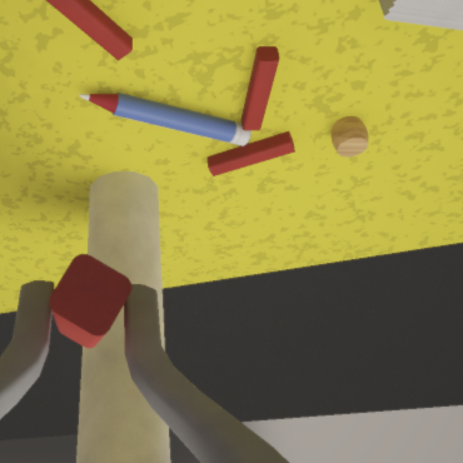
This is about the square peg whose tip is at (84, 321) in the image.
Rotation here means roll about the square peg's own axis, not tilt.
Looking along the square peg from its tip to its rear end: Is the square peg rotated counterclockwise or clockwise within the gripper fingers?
counterclockwise
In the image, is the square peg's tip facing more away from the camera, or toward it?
away
